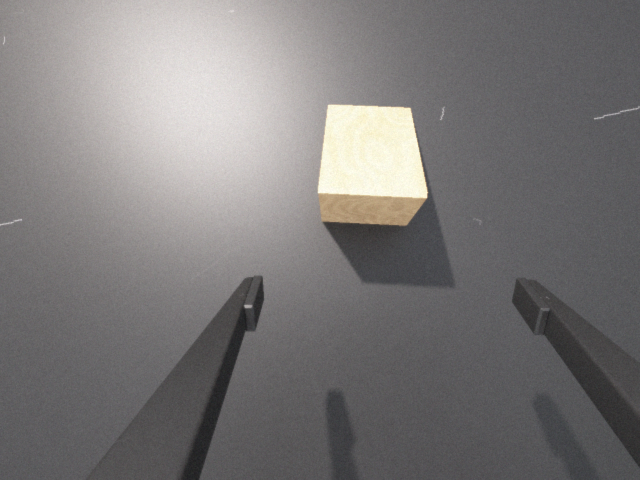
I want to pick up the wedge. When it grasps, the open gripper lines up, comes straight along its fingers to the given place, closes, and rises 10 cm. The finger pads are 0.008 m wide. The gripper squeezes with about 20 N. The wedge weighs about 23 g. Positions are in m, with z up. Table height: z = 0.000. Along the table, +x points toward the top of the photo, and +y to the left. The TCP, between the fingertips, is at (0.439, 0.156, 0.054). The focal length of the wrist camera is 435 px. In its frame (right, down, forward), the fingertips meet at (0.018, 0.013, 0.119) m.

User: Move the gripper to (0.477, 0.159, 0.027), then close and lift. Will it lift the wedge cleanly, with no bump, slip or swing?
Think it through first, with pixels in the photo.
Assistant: Open fingertips: (271, 186) and (466, 186)
Their height above the table: 0.027 m
Way in: clear.
The fingers overlap it by 0.015 m from their tips.
Width at the pads: 0.034 m
Once gripped, the pads press on it head-on.
Weight: about 23 g
Center of mass: (368, 170)
The pads can hold that.
Answer: Yes

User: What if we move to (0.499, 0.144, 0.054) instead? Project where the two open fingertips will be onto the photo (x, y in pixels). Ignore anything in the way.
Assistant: (307, 86) and (537, 85)

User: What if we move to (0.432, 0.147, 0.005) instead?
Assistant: (306, 316) and (486, 318)

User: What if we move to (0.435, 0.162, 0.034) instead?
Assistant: (256, 306) and (471, 308)

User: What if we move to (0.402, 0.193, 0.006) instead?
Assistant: (182, 399) and (366, 402)

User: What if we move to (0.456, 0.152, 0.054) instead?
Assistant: (279, 226) and (523, 227)
